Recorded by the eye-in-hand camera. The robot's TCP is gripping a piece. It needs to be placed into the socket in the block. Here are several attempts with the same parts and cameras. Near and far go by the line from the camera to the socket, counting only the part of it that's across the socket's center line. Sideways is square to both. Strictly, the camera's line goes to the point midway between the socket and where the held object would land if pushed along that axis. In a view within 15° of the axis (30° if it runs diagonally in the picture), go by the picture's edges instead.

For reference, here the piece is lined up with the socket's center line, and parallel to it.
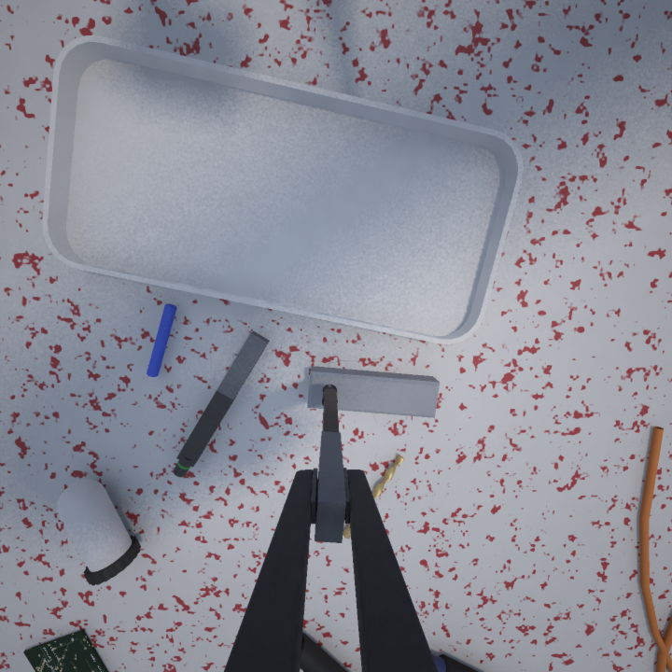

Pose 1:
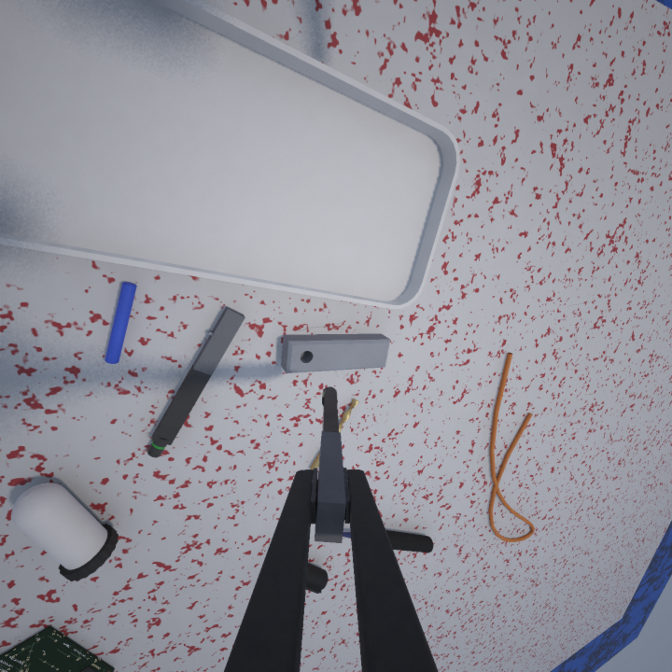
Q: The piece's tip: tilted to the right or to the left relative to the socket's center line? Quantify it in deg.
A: 11 degrees right
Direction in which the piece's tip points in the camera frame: [-0.01, -0.15, 0.99]

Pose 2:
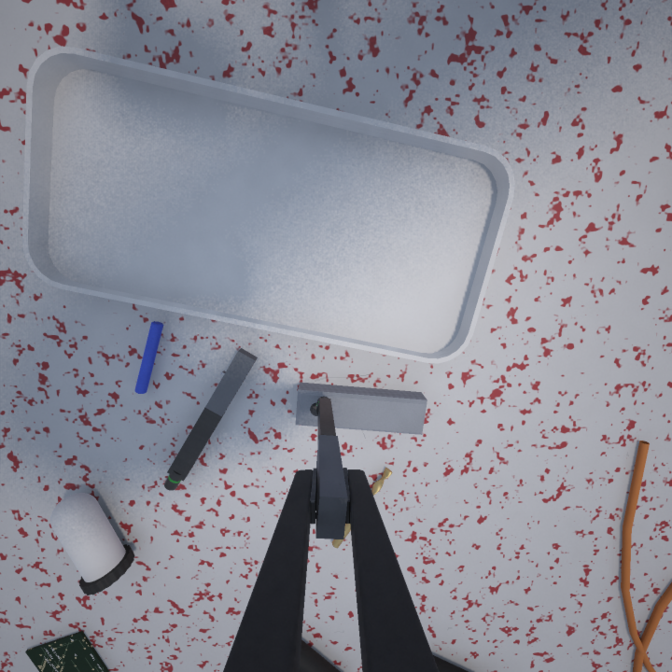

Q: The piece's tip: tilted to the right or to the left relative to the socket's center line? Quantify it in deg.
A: 2 degrees left

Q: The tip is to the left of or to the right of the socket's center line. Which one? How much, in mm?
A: 3.1 mm right
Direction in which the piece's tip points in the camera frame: [-0.05, -0.08, 1.00]

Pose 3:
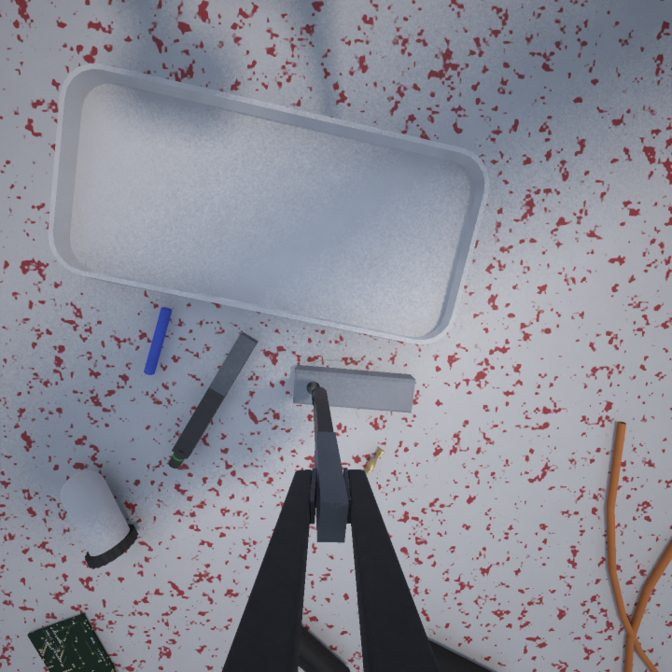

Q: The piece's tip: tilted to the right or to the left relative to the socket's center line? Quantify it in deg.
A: 4 degrees left

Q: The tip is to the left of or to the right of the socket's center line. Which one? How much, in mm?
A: 3.4 mm right
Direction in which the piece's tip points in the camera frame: [-0.08, -0.15, 0.99]

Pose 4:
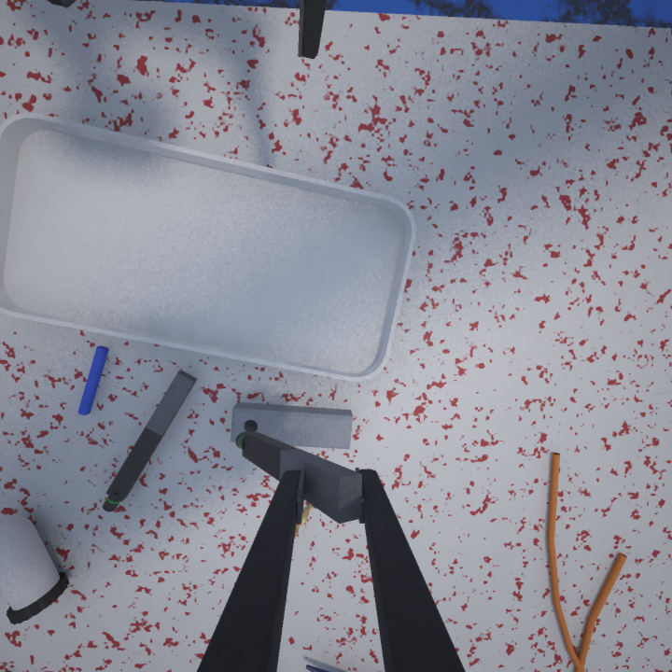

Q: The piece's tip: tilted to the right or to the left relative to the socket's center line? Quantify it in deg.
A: 18 degrees left
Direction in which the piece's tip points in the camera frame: [-0.51, 0.12, 0.85]

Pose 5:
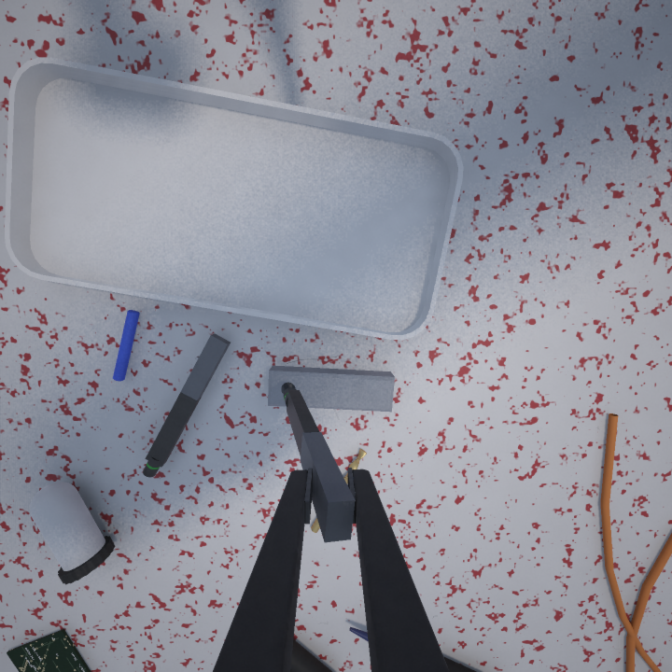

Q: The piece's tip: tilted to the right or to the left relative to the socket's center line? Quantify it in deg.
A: 13 degrees left

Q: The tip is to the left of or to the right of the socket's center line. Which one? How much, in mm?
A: 2.1 mm right
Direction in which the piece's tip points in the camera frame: [-0.25, -0.15, 0.96]
